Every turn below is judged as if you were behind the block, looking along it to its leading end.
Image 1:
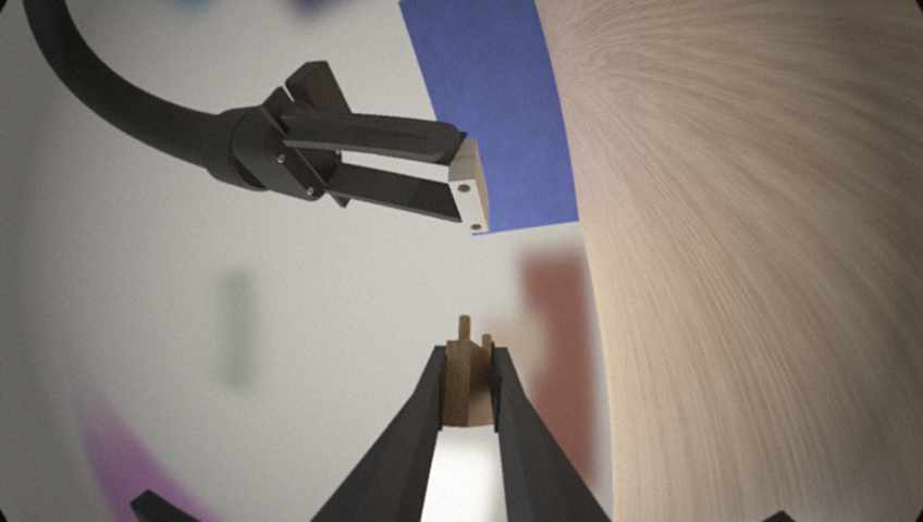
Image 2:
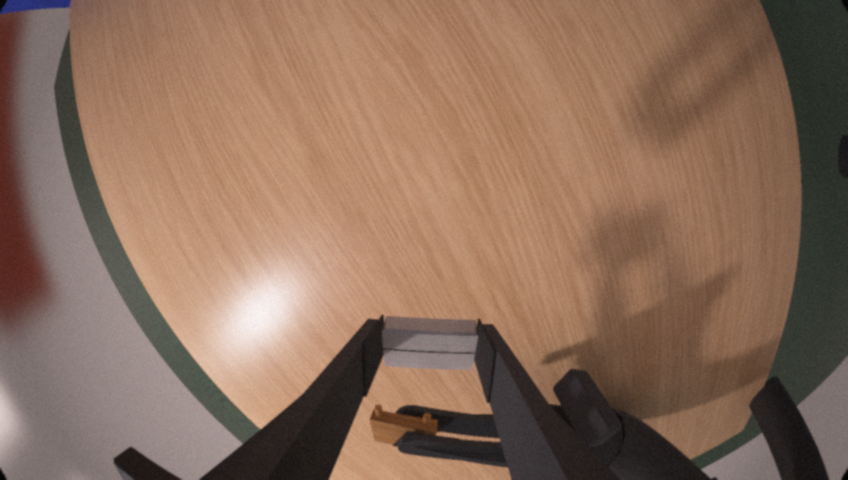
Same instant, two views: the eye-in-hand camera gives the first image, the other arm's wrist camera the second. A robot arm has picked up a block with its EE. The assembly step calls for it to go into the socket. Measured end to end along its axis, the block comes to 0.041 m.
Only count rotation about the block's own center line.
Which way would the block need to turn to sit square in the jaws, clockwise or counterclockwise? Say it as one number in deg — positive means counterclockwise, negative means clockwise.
-19
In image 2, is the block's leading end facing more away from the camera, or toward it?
toward
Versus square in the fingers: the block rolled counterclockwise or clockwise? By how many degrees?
counterclockwise, 19 degrees
